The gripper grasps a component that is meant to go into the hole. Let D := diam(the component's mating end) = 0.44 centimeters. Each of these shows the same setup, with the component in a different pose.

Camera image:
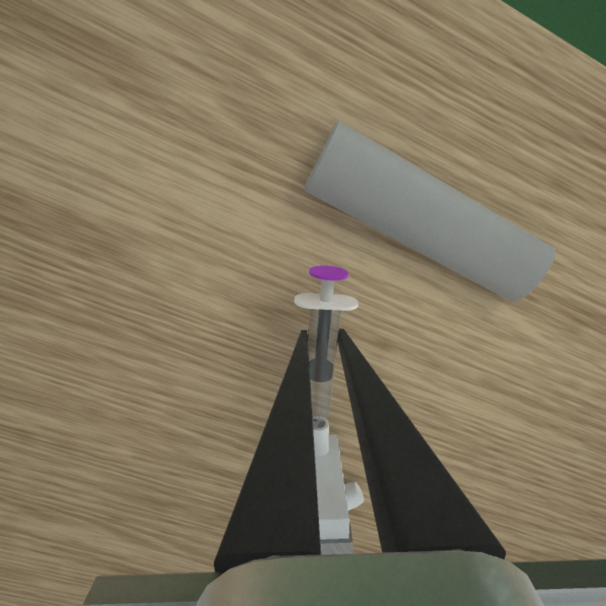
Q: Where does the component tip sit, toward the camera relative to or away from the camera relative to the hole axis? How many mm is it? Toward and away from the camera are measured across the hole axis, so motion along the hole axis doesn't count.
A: toward, 5 mm
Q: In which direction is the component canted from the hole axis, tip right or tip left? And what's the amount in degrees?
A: left, 4.8°

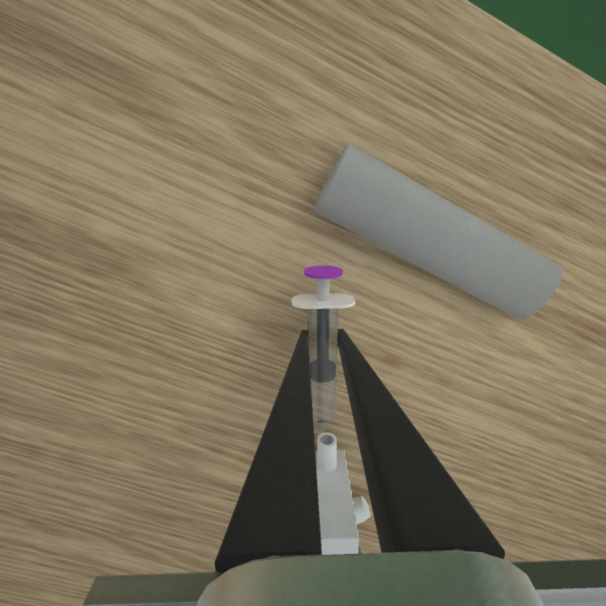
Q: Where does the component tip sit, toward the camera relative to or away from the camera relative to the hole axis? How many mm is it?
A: toward, 4 mm
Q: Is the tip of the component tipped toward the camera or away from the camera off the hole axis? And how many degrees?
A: toward, 1.0°
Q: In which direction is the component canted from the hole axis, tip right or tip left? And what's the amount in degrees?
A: left, 0.7°

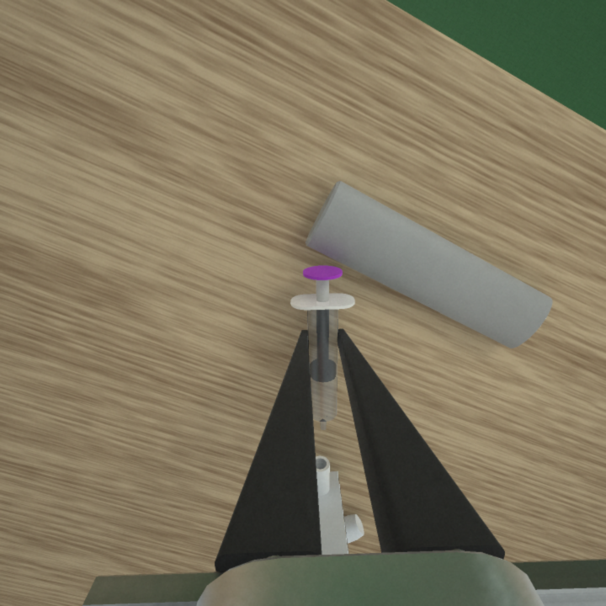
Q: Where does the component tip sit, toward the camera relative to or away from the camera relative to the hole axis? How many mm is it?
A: away, 1 mm
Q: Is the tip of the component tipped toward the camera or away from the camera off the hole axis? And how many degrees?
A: 0.0°
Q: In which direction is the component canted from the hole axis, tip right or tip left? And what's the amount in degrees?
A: 0.0°

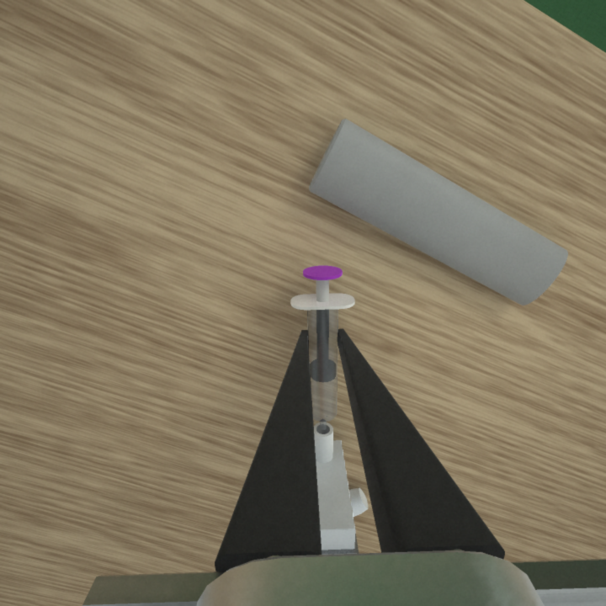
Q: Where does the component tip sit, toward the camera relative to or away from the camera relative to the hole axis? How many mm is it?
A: 0 mm
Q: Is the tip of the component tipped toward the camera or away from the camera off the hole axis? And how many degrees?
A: 0.0°
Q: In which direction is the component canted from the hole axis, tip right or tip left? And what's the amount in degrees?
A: 0.0°

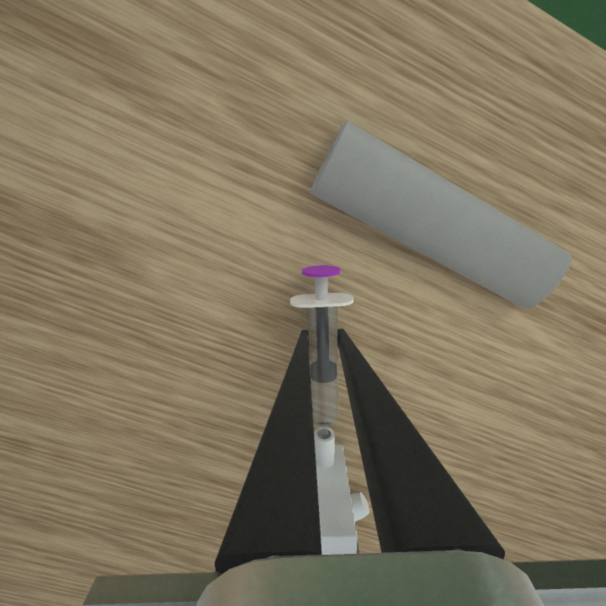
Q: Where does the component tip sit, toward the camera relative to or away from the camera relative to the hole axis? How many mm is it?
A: toward, 1 mm
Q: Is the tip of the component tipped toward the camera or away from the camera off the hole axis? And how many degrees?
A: toward, 3.8°
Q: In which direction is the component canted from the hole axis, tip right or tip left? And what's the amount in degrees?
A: right, 1.2°

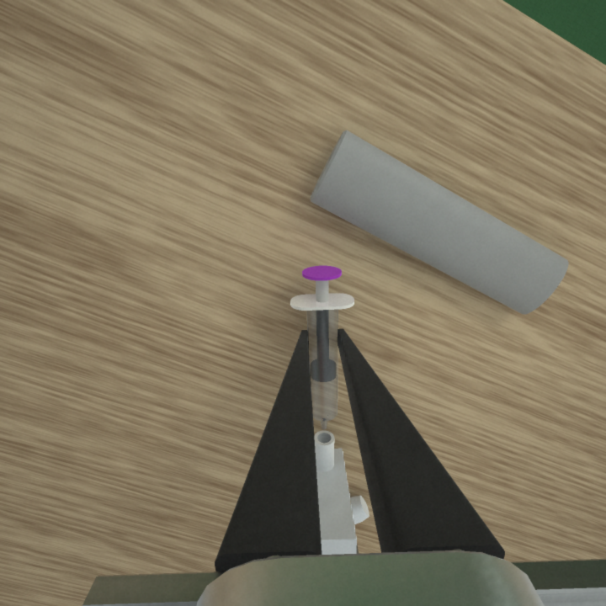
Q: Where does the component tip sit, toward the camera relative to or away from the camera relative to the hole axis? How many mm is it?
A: away, 3 mm
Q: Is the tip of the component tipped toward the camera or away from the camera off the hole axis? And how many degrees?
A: away, 0.9°
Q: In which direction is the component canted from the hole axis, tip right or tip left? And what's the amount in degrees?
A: right, 0.5°

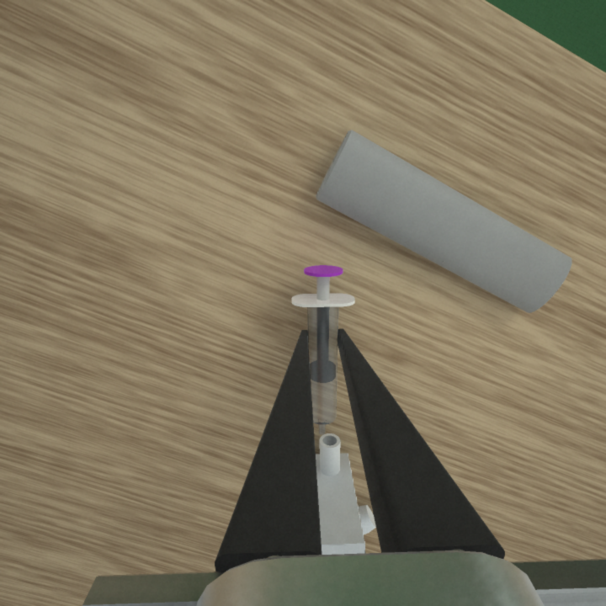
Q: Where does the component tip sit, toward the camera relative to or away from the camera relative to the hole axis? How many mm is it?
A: away, 1 mm
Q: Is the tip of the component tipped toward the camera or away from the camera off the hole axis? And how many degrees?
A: toward, 0.4°
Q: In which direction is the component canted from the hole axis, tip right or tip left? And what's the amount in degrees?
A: left, 0.9°

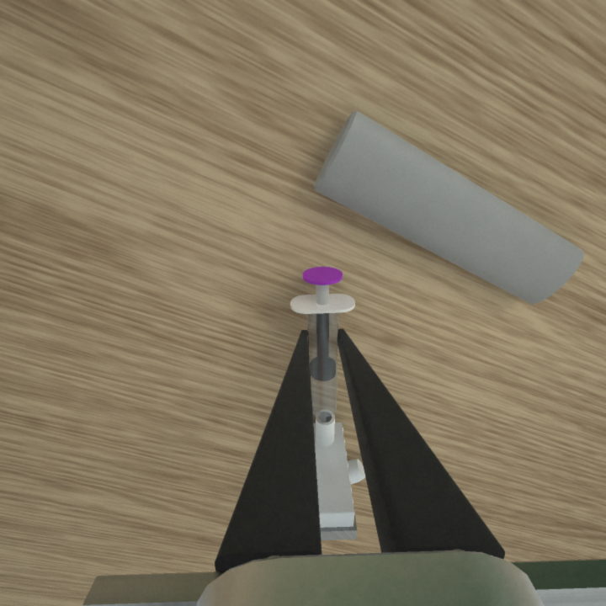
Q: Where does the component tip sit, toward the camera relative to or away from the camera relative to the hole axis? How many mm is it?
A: toward, 4 mm
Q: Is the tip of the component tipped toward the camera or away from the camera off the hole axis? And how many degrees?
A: toward, 4.3°
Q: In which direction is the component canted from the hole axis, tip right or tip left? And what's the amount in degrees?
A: right, 0.7°
